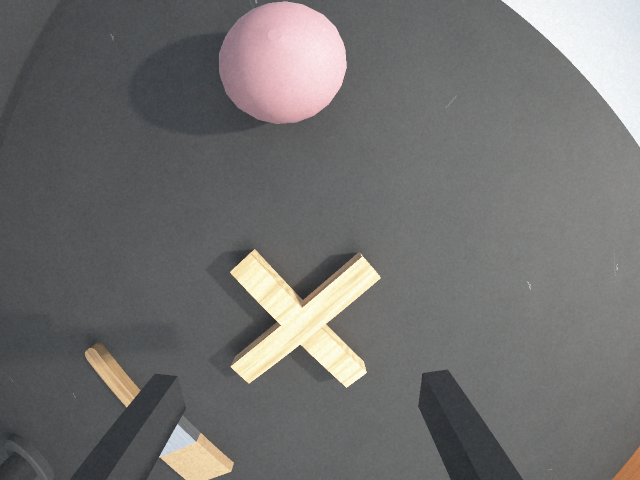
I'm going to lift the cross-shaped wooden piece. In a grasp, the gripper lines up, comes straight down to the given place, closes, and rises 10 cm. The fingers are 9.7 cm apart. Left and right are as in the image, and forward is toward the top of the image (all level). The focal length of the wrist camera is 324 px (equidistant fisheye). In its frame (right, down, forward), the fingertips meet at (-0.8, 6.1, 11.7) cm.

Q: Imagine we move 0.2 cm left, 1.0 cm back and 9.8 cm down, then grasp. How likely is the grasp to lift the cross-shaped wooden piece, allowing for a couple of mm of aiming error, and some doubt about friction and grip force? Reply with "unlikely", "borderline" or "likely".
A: likely

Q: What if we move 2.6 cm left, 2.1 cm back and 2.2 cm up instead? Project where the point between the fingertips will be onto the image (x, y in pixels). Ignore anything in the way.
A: (229, 466)

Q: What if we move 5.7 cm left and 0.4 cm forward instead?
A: (162, 376)
